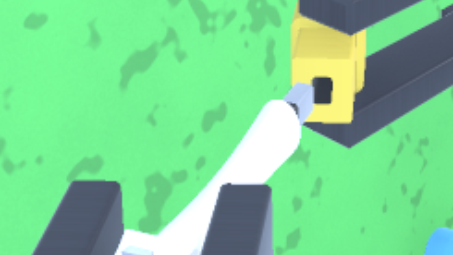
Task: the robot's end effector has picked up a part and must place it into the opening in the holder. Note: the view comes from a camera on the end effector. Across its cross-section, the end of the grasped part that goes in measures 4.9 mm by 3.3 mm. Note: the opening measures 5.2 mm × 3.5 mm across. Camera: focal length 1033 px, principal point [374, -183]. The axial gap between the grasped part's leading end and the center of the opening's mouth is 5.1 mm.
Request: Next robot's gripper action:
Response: Swing the part's back end 16.7 degrees right and 3.2 degrees towards the camera, pivoting on its tip. Shift the part 2.7 mm right and 1.4 mm away from the camera. Then guide it straight in.
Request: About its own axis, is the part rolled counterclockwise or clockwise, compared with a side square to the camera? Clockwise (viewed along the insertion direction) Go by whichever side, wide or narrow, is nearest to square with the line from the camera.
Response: counterclockwise
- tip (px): [304, 96]
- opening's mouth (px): [322, 90]
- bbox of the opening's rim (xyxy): [311, 76, 332, 104]
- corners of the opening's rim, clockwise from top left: [311, 76], [332, 77], [332, 104], [311, 104]
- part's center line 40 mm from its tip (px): [186, 245]
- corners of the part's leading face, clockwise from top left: [295, 81], [313, 84], [314, 111], [295, 107]
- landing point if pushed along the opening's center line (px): [307, 80]
